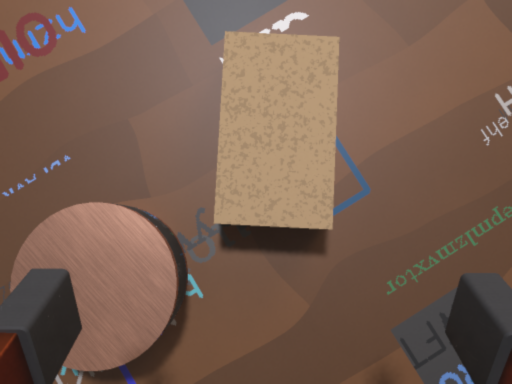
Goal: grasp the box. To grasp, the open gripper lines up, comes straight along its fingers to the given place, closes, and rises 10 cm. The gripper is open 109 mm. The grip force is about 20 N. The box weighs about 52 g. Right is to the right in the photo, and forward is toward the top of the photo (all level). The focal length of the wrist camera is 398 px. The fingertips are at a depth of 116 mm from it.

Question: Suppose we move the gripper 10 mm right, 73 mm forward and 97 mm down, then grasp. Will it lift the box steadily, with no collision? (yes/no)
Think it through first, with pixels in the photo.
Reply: Open fingertips: (178, 130) and (377, 132)
Their height above the table: 26 mm
Way in: clear.
The fingers overlap it by 12 mm from their tips.
Width at the pads: 62 mm
Once gripped, the pads press on it head-on.
Weight: about 52 g
Center of mass: (276, 135)
The pads can hold that.
Answer: yes

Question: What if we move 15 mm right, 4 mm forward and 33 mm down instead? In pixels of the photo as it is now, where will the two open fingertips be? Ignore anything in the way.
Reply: (157, 272) and (447, 275)

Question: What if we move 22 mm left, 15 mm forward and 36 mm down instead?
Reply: (61, 242) and (345, 245)
